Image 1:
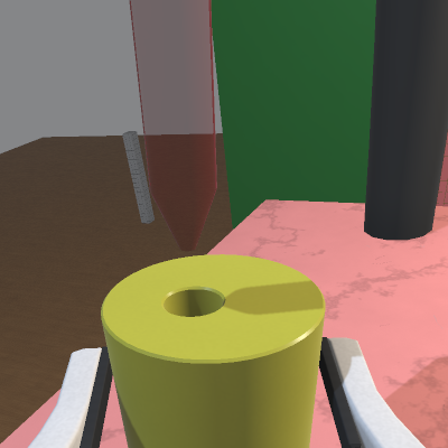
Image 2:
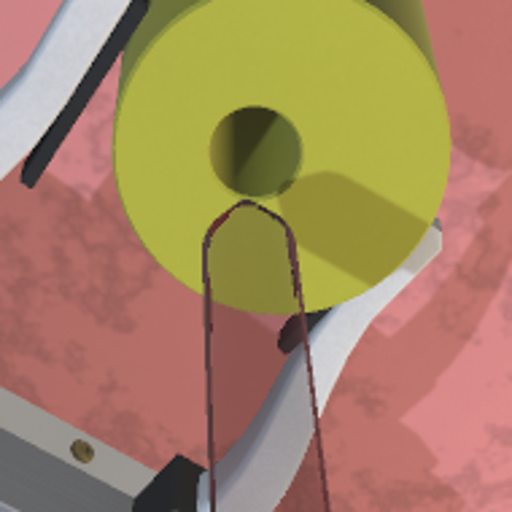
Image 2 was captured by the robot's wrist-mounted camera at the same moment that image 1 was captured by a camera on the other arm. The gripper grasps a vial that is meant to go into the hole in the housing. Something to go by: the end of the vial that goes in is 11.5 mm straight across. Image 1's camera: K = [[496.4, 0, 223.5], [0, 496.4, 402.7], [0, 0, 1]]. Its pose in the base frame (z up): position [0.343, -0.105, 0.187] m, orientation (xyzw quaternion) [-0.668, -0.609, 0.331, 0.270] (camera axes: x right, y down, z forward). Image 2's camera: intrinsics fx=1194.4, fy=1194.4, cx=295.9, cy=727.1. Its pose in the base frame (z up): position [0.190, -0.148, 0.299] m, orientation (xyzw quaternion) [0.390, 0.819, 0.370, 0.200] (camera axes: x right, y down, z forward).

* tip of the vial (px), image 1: (187, 248)
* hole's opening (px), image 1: (193, 300)
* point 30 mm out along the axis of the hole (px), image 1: (181, 133)
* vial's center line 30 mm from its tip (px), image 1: (173, 46)
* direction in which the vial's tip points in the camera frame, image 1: [0.03, 0.81, 0.59]
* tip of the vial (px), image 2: (246, 210)
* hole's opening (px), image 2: (254, 154)
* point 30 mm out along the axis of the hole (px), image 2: (257, 284)
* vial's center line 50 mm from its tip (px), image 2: (265, 456)
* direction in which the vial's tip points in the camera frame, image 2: [-0.07, -0.77, 0.64]
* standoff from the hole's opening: 11.5 mm
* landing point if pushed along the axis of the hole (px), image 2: (245, 164)
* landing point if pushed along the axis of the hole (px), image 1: (192, 305)

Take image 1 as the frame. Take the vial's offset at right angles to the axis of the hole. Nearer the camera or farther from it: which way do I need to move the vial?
Farther from it.

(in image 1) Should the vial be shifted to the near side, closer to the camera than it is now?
No

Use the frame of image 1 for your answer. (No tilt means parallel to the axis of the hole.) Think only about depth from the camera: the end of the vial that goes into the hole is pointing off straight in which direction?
Toward the camera

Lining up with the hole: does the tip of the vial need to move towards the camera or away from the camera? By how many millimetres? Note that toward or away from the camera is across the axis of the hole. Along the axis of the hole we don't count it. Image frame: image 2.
towards, 1.3 mm

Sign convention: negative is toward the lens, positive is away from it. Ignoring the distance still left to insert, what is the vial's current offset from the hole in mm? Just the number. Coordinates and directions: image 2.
1.3

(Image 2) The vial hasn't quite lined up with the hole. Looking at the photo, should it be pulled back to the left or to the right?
It should be pulled back to the right.

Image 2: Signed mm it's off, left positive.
1.3 mm
